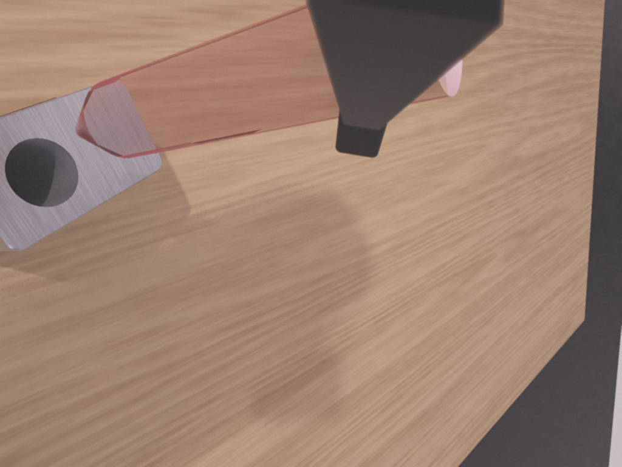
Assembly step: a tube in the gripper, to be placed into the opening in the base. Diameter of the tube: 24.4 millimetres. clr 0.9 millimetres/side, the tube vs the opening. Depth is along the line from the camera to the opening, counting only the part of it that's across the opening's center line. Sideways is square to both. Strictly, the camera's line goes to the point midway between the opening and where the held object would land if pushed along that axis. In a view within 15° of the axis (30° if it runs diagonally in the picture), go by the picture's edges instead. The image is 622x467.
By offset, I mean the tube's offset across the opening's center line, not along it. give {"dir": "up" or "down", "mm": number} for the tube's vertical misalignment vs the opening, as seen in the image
{"dir": "up", "mm": 11.0}
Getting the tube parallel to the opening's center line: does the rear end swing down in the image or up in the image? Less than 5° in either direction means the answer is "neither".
neither
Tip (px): x=83, y=130
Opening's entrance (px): x=44, y=172
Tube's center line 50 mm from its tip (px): x=181, y=102
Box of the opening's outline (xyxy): [4, 138, 78, 206]
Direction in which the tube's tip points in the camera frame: [-0.84, 0.02, 0.55]
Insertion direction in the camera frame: [-0.83, 0.02, 0.55]
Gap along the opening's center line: 0.0289 m
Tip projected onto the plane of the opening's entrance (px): x=42, y=141
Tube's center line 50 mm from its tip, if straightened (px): x=180, y=102
